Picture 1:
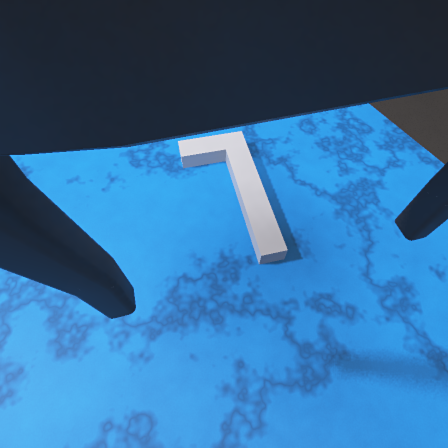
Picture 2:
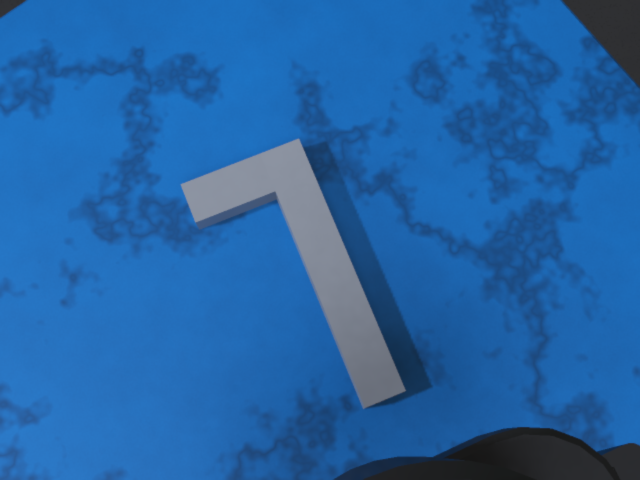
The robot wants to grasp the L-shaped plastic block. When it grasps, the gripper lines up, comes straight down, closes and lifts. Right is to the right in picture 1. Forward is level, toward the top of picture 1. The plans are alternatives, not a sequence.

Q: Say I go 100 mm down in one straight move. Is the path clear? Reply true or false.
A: true

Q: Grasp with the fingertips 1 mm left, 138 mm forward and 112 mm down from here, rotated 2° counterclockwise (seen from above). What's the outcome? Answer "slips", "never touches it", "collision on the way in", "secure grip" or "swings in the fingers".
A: secure grip

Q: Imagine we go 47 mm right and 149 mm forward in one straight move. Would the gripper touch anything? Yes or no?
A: No

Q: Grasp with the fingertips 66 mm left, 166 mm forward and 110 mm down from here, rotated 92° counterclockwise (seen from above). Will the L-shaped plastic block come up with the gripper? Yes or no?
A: No

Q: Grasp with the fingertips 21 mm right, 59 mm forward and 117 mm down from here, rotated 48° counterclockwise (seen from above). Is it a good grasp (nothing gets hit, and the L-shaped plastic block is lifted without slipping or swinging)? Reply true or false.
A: false

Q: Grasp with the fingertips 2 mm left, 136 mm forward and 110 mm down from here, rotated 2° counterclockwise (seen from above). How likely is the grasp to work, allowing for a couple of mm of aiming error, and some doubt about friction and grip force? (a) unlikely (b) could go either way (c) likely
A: c
